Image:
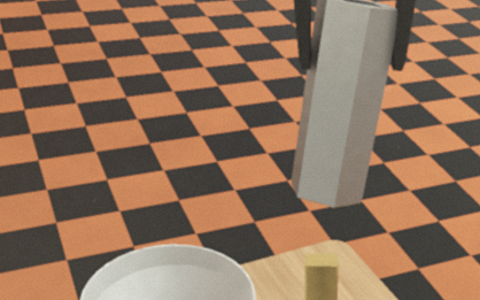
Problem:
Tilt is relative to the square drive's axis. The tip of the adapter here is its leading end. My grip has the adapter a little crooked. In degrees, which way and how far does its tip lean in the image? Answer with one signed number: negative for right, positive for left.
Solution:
8°
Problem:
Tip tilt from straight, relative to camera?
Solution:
3° away from the camera.
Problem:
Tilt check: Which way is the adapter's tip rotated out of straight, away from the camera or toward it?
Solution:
The tip is rotated 3° away from the camera.
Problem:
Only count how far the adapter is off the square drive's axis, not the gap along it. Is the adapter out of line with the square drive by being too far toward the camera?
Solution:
No
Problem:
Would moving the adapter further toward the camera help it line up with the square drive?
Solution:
Yes
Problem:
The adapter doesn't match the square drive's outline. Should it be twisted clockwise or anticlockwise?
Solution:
clockwise
